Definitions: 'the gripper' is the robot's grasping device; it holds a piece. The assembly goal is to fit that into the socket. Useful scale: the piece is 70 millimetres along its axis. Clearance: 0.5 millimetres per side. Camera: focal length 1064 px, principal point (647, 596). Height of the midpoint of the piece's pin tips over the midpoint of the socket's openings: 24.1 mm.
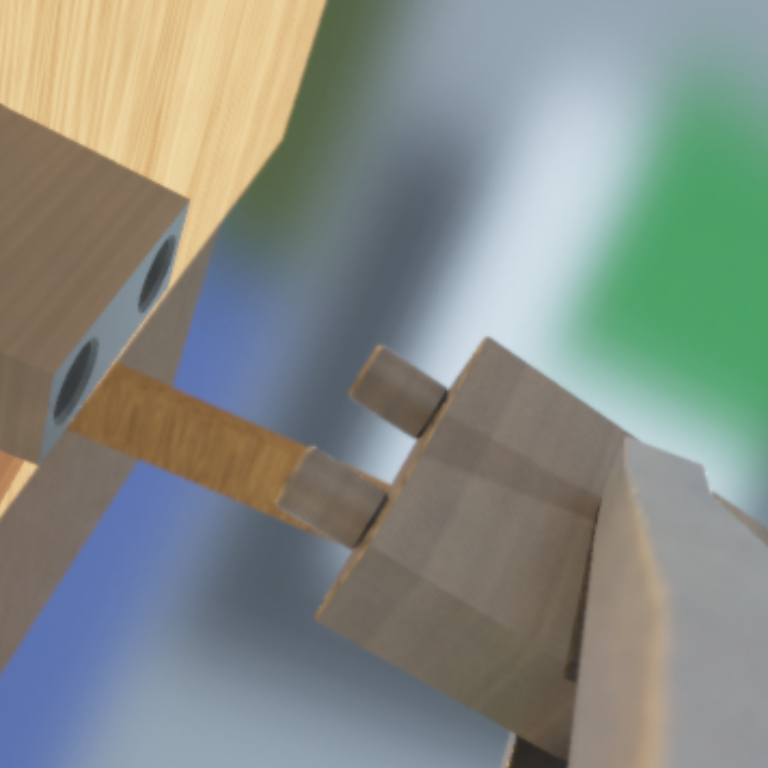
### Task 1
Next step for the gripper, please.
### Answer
Tilt the piece's tail end 8 degrees up in the image, pivoting on its tip. Then guide it straight in.
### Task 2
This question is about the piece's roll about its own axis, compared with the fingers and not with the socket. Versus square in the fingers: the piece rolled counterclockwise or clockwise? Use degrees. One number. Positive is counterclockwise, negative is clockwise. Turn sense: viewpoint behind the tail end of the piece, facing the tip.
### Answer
22
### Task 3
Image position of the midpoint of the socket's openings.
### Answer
(119, 324)
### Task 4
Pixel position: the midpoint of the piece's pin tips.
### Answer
(329, 418)
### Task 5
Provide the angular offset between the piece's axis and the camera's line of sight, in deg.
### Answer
88 degrees
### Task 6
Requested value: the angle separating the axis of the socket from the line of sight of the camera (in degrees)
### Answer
79 degrees
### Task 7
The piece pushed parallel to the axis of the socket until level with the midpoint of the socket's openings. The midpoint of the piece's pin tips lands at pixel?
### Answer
(120, 322)
